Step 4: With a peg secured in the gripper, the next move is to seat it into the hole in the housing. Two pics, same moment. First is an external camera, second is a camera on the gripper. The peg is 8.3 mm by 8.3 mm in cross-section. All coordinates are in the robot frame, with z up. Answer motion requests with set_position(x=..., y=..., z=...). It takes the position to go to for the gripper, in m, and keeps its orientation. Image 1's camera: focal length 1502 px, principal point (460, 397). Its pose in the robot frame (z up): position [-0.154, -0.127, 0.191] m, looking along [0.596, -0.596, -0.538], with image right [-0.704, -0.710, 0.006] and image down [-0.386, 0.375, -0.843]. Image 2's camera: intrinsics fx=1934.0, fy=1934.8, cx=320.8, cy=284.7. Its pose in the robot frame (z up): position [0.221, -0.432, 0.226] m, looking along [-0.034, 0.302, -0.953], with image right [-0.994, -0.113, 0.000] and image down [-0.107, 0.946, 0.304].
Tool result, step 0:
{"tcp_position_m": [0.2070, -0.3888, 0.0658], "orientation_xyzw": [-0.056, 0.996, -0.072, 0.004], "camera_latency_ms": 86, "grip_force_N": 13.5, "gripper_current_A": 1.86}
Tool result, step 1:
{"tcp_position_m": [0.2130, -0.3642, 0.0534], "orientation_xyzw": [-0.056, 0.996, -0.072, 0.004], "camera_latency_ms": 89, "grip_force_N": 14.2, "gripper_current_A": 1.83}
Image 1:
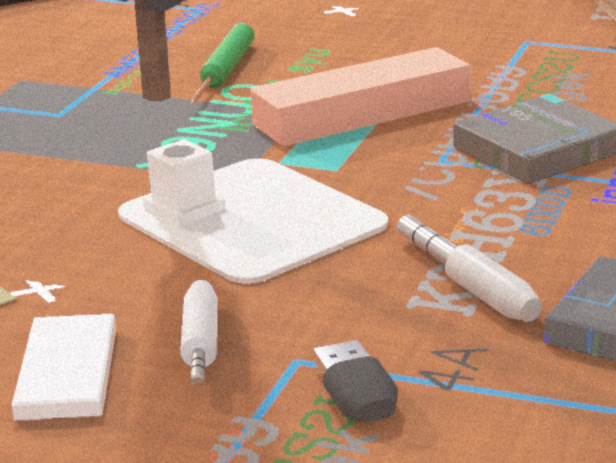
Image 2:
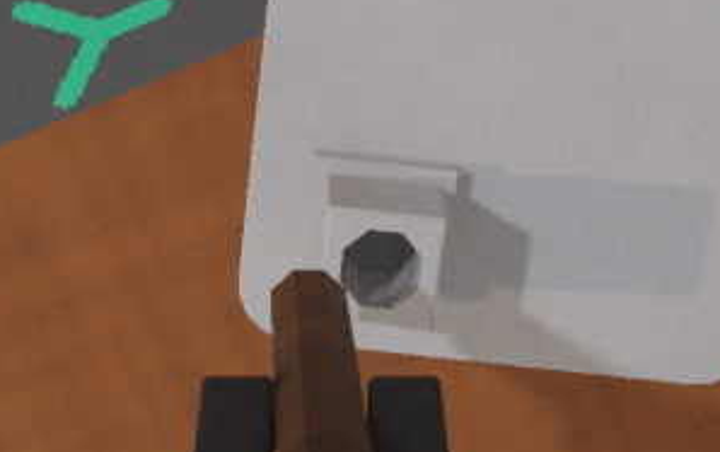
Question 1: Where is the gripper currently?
[0.2130, -0.3642, 0.0534]

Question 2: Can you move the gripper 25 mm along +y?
set_position(x=0.2130, y=-0.3392, z=0.0534)

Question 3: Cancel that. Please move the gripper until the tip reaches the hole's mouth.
set_position(x=0.2045, y=-0.3644, z=0.0381)
